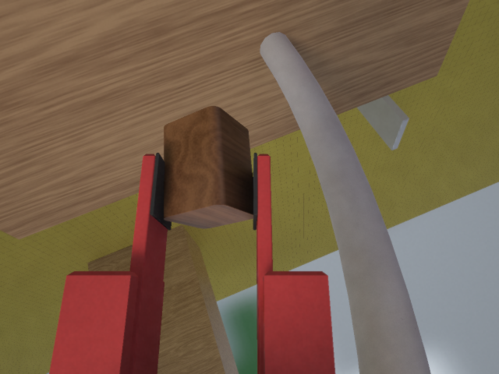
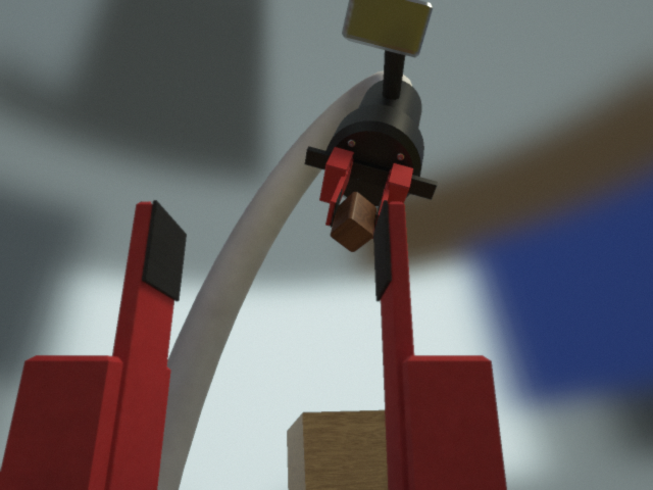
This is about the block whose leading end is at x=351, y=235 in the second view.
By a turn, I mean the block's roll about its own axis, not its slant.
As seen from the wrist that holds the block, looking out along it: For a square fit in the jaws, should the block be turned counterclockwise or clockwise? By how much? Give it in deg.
30 degrees clockwise
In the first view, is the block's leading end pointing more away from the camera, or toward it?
Away
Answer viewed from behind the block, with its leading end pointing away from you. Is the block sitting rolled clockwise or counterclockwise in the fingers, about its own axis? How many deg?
30 degrees counterclockwise
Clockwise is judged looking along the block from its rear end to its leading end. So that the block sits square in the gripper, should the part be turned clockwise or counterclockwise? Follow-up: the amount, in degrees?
30 degrees clockwise
